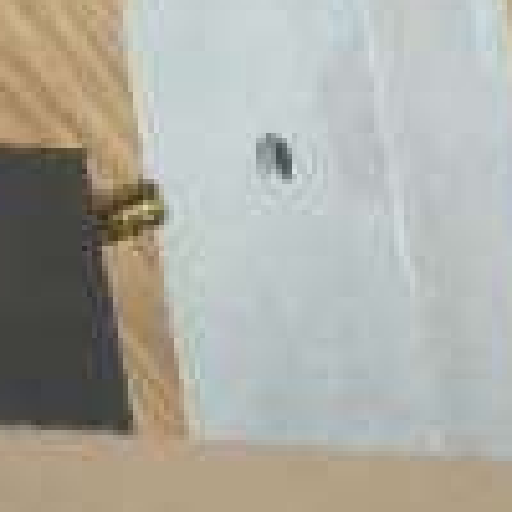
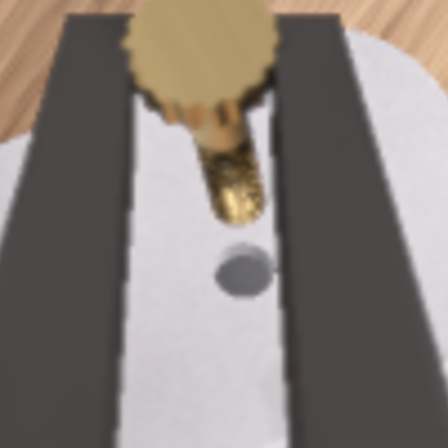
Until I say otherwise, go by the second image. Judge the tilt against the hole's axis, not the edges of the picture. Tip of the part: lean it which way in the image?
Left

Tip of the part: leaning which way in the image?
Right

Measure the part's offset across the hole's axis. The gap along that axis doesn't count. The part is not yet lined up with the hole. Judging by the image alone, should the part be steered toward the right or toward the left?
Toward the right

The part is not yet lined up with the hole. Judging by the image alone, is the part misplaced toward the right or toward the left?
Toward the left

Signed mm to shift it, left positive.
-0.6 mm

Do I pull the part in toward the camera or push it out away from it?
Push it out away from the camera, 1.8 mm.

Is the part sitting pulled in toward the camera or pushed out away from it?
Pulled in toward the camera, 1.8 mm.
